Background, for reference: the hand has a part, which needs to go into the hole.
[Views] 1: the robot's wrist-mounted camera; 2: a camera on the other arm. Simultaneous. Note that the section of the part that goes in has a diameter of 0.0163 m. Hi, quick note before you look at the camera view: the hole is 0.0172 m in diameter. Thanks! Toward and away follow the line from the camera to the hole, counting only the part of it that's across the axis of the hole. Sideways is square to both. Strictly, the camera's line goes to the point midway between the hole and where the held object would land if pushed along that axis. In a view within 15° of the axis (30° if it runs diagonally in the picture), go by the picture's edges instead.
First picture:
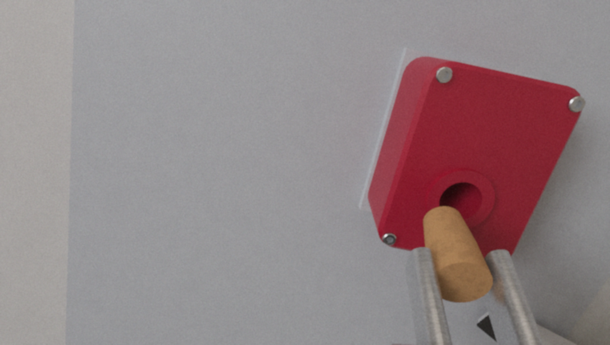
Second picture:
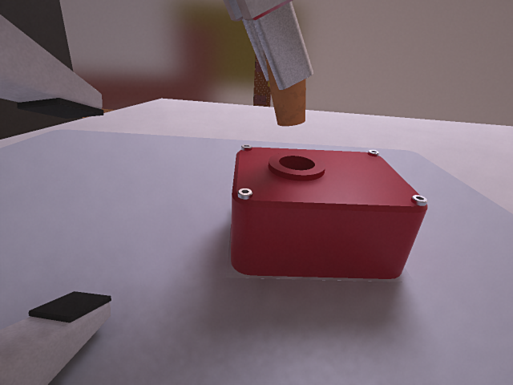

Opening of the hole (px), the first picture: [460, 201]
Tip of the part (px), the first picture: [442, 221]
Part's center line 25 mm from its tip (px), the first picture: [458, 272]
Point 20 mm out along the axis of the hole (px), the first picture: [481, 225]
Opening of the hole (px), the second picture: [296, 162]
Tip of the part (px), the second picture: [291, 122]
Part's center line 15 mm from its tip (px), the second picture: [288, 90]
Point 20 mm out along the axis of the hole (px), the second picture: [302, 121]
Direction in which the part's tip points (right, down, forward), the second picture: [0.15, 0.89, 0.44]
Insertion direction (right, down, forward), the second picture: [-0.05, 0.87, 0.49]
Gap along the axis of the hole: 16 mm
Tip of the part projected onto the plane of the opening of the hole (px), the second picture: [287, 153]
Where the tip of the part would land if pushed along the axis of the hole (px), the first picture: [429, 202]
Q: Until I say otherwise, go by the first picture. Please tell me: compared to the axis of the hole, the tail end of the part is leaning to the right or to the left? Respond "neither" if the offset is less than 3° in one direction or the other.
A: Left
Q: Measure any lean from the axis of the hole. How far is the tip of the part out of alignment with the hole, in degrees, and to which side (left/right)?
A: 11 degrees, right
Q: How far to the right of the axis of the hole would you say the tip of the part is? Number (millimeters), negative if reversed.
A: -10
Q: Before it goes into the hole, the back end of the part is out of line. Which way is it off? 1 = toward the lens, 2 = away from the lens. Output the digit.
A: 2
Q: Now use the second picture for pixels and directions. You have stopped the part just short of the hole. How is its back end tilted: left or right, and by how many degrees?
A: Left, 12°
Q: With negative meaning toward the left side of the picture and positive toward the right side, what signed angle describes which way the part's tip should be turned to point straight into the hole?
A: -12°
